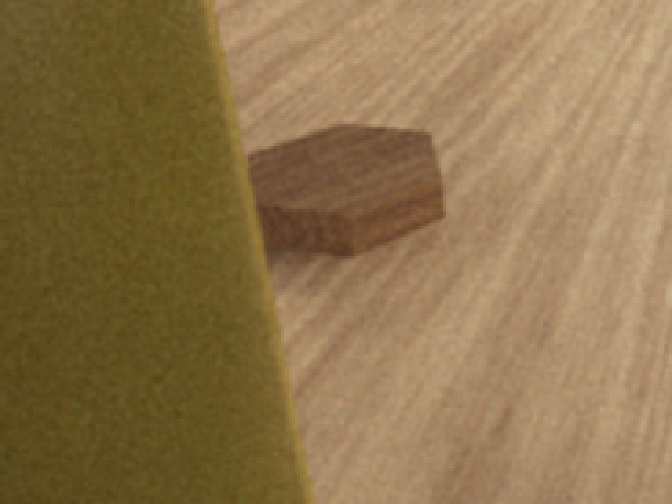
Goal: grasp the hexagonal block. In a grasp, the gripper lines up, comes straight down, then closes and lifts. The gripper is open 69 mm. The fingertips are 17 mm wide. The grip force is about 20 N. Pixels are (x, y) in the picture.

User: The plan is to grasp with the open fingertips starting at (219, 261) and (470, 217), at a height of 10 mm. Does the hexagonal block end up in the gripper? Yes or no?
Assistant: No
